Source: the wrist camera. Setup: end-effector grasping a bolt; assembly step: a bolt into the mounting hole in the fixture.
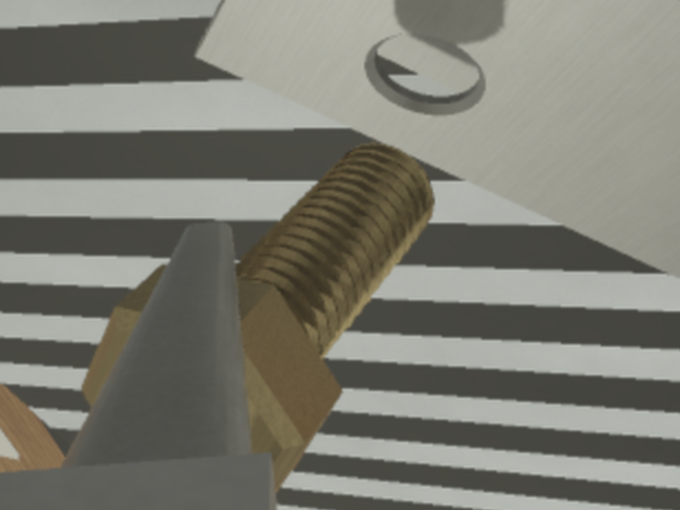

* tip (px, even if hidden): (385, 189)
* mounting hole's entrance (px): (424, 76)
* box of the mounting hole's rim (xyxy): [372, 39, 477, 110]
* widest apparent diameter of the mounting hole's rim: 106 px
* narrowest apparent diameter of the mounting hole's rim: 67 px
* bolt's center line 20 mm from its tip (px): (324, 259)
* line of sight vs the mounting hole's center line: 51°
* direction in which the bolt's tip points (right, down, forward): [0.41, -0.44, 0.80]
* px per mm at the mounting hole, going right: 6.5
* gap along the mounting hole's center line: 22.1 mm
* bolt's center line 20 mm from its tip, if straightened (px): (352, 309)
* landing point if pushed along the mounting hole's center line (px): (417, 74)

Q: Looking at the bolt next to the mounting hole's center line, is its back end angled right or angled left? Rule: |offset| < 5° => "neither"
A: left

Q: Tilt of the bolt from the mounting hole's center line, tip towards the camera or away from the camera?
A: away

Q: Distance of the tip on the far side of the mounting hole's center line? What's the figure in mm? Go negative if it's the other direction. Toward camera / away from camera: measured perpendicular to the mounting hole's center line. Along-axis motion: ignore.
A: -0.1
